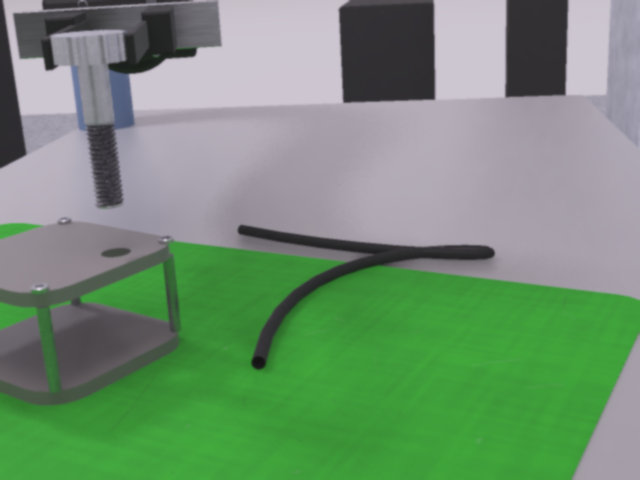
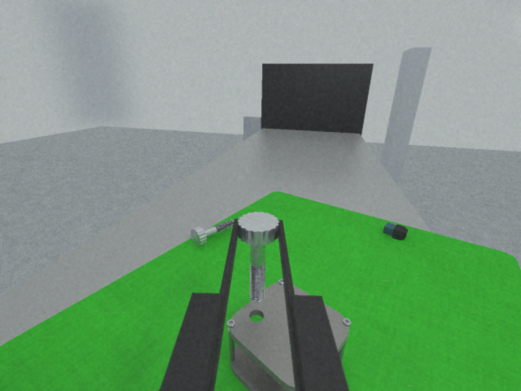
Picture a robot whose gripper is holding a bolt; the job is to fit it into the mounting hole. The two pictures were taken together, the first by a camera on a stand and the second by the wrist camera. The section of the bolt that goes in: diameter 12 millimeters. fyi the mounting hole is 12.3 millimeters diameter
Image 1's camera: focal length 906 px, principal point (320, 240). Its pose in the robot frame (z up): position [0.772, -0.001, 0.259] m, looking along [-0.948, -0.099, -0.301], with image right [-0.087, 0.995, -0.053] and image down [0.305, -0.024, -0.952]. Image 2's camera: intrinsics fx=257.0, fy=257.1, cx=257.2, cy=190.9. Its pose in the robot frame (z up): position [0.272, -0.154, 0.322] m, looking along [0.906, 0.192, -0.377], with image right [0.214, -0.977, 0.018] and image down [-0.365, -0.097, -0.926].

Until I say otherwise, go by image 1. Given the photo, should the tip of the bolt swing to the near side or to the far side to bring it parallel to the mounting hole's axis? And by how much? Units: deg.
0 deg
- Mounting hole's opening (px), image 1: (115, 252)
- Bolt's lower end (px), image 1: (109, 205)
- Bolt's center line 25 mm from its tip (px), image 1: (102, 144)
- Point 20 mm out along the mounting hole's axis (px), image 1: (110, 205)
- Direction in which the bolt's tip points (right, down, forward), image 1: [0.05, 0.95, 0.30]
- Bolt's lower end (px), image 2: (257, 296)
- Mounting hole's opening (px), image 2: (256, 315)
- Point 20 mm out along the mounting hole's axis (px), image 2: (257, 297)
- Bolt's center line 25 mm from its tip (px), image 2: (257, 271)
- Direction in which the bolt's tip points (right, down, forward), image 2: [-0.01, 0.93, 0.38]
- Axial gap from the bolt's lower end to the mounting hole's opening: 20.3 mm
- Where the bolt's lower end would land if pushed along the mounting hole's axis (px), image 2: (256, 315)
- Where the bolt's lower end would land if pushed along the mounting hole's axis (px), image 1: (115, 252)
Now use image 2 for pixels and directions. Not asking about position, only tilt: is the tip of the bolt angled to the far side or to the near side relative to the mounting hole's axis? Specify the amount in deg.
0 deg
